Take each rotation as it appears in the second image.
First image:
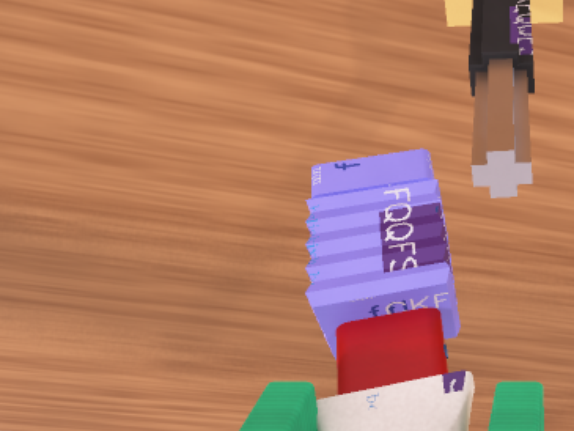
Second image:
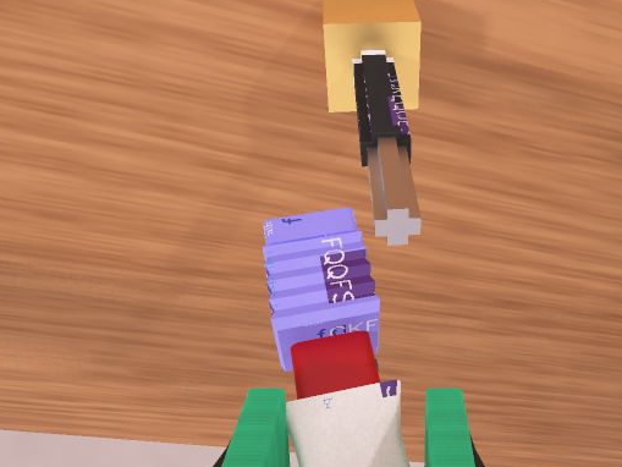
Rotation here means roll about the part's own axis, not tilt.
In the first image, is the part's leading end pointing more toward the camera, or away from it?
away

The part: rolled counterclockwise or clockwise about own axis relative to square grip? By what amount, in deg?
clockwise, 2°
